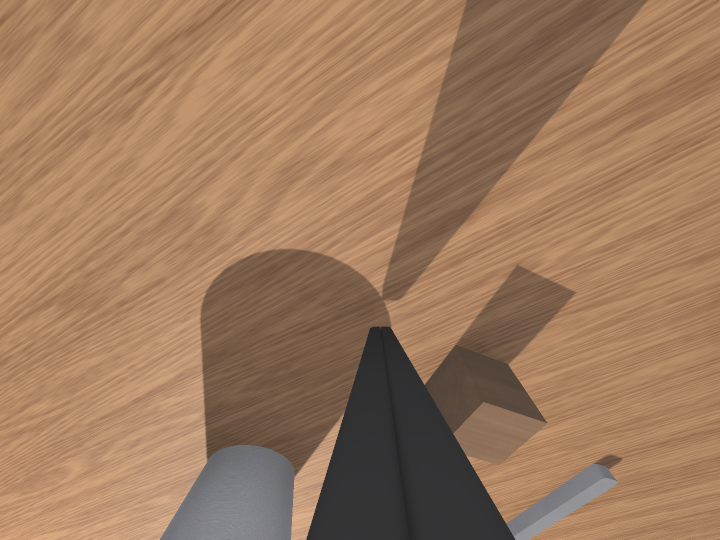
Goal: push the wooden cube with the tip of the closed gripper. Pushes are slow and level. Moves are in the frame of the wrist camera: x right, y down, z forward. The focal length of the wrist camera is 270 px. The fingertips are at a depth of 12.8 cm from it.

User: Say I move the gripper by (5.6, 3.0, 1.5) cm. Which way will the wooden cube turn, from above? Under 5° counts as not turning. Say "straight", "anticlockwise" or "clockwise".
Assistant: clockwise

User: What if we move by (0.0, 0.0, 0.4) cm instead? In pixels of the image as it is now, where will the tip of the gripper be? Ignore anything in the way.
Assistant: (379, 329)

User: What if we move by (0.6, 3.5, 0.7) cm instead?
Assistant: (391, 397)
